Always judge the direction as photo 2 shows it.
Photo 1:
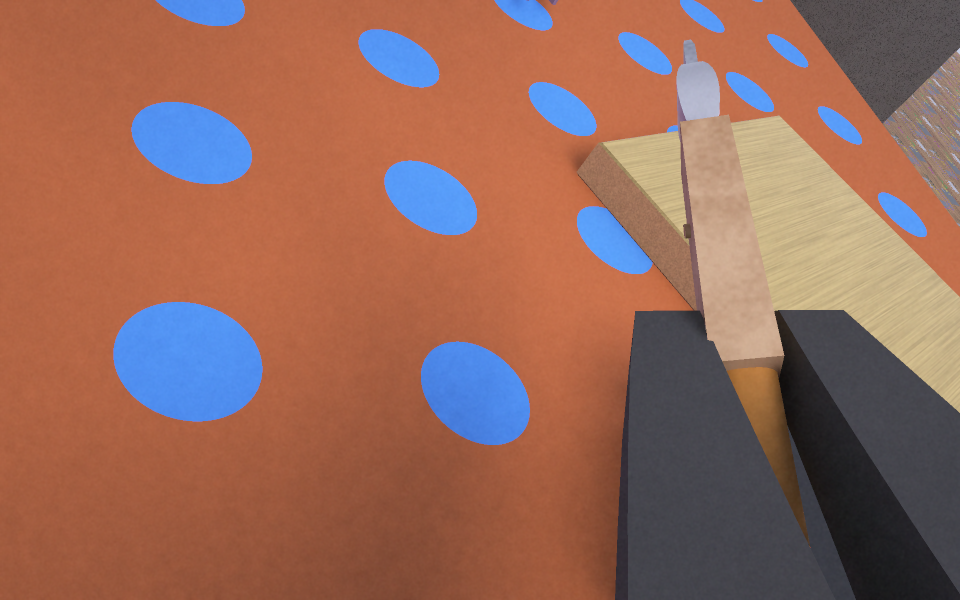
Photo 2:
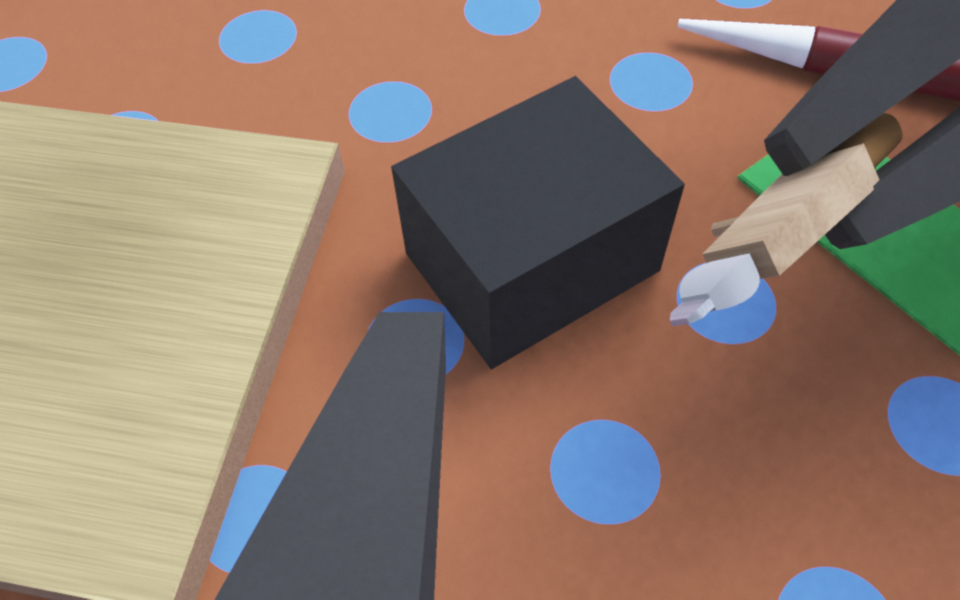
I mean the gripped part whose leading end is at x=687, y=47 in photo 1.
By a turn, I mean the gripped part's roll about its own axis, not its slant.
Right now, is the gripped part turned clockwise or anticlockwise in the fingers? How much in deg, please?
clockwise, 12 degrees
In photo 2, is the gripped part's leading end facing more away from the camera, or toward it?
toward
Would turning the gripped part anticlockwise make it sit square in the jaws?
yes
